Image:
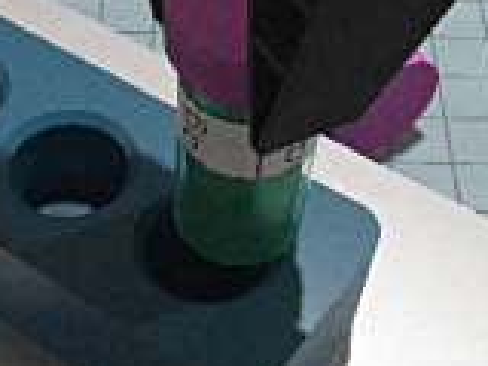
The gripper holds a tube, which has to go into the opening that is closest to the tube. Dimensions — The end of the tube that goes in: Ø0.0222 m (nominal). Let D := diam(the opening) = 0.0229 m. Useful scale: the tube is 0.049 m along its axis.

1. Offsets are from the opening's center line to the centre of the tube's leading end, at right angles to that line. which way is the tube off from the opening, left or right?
right

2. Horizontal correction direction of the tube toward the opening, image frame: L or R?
L

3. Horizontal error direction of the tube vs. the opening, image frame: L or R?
R

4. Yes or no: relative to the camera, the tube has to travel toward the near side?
Yes

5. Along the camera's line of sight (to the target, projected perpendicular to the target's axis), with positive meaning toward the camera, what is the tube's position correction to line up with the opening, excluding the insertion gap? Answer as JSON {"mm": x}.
{"mm": 4.0}
